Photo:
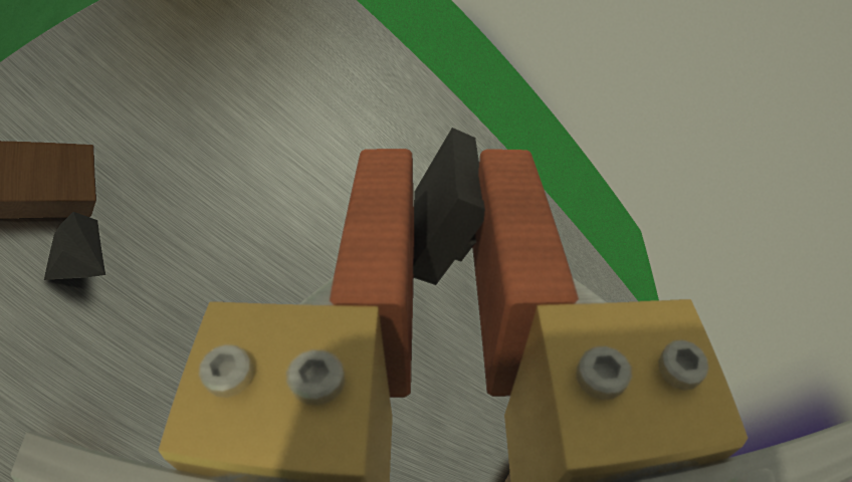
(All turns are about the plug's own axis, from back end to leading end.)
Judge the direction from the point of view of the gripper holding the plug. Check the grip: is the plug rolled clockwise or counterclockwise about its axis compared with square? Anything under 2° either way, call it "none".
clockwise
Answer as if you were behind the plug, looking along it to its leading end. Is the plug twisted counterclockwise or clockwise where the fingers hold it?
clockwise
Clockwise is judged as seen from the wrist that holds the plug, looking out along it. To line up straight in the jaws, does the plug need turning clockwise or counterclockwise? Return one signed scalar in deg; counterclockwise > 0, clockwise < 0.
+26
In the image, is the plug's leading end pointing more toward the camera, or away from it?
away
